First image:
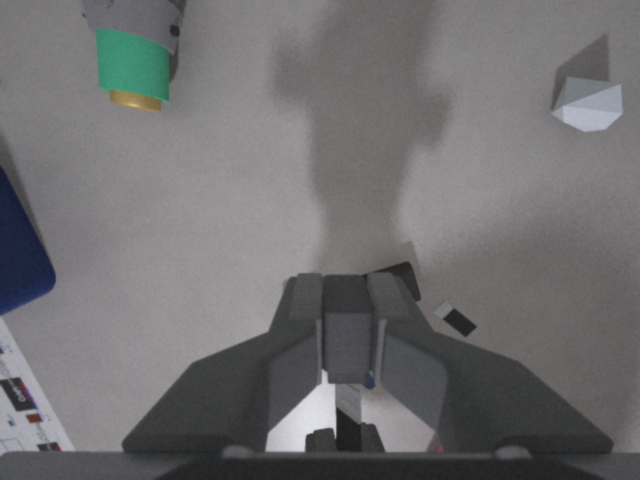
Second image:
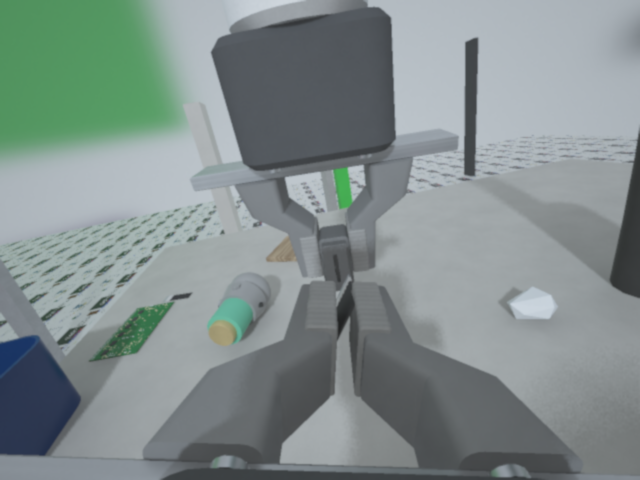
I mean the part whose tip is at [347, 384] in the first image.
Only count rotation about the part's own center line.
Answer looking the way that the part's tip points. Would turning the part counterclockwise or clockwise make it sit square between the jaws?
Counterclockwise
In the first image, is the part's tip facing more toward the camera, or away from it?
Toward
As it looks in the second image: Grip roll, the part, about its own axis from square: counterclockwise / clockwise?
Clockwise
